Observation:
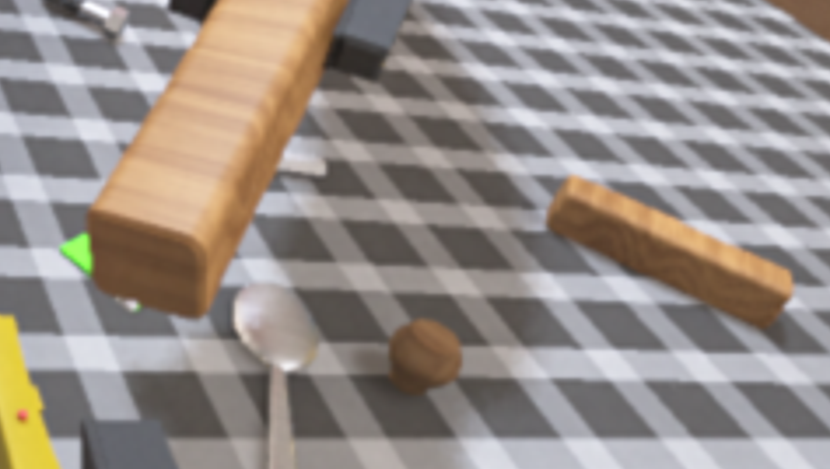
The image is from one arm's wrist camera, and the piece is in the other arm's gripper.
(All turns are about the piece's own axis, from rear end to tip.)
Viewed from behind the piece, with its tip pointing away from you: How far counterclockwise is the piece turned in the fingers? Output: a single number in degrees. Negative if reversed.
-11
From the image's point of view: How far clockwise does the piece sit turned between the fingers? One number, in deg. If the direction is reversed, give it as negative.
-11
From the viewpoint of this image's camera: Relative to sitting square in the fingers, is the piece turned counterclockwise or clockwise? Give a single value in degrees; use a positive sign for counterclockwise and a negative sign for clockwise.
11
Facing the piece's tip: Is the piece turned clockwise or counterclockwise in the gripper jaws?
counterclockwise
